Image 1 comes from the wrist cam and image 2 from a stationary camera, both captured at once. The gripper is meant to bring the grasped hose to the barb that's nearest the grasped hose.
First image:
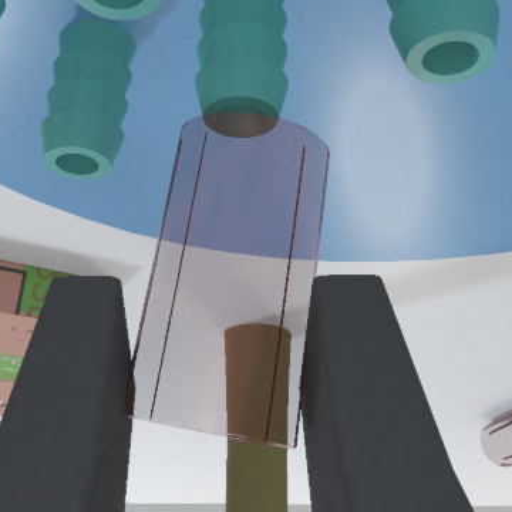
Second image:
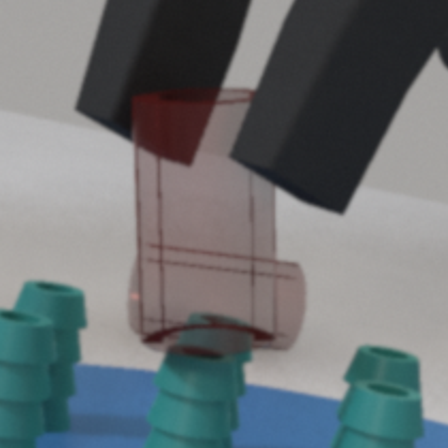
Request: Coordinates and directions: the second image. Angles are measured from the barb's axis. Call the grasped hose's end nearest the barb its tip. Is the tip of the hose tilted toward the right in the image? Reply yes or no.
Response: yes
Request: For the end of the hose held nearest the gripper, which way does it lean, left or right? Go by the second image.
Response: left
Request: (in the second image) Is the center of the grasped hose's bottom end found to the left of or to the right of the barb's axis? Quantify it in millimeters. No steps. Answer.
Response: Right, 0.4 mm
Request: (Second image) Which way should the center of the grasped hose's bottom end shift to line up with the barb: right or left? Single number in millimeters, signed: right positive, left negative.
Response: -0.4
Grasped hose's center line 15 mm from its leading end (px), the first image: (231, 287)
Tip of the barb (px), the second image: (202, 353)
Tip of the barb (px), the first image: (240, 118)
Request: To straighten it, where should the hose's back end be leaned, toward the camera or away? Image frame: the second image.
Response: It should be leaned away from the camera.
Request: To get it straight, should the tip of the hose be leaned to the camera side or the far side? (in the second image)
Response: Lean it 3° to the camera side.
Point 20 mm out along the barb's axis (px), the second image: (233, 183)
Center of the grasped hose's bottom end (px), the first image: (254, 143)
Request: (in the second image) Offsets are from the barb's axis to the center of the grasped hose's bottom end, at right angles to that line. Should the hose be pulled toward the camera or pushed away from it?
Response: pushed
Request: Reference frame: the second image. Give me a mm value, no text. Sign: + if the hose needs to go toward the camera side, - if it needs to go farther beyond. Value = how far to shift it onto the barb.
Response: -2.1
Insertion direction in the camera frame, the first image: [0.04, -0.82, 0.57]
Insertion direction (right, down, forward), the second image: [-0.17, 0.96, 0.21]
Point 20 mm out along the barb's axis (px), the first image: (236, 306)
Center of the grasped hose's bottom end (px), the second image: (208, 339)
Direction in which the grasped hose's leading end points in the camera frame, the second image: [0.03, 0.97, 0.25]
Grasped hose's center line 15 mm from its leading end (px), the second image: (205, 210)
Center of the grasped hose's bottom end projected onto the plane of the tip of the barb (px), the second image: (205, 357)
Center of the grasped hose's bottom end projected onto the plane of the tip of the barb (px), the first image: (254, 126)
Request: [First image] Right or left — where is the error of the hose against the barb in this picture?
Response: Right
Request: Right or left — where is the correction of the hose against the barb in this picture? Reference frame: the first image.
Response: Left
